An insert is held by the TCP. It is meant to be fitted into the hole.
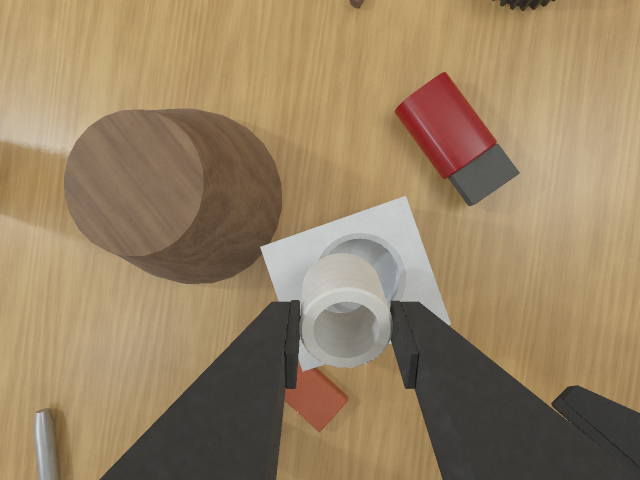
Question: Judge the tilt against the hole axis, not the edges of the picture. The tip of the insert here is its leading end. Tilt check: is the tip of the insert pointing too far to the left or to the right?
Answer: left
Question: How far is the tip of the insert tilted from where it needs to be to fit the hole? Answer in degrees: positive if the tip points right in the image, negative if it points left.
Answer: -5°
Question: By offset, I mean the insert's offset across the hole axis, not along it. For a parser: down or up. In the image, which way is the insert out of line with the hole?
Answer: down
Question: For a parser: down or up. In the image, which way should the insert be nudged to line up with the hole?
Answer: up
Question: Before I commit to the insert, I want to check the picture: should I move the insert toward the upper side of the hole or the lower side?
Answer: Move it toward the upper side in the picture.
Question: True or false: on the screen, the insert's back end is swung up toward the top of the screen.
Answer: False
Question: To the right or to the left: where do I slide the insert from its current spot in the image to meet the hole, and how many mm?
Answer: To the right, 6.0 mm
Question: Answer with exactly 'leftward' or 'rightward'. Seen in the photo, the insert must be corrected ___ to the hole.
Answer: rightward
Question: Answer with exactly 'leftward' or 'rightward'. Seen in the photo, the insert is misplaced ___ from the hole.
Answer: leftward
